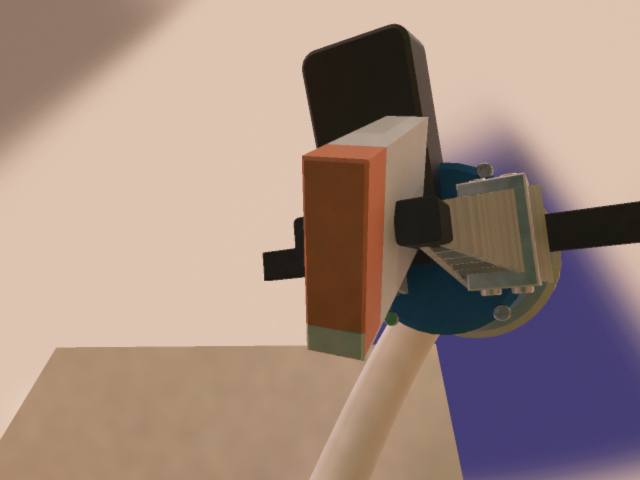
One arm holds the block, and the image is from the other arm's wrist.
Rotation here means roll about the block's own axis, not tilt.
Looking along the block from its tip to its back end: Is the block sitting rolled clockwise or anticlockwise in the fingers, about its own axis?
Clockwise
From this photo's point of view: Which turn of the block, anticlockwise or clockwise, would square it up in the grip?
Anticlockwise
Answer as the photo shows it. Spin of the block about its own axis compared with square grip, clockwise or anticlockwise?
Clockwise
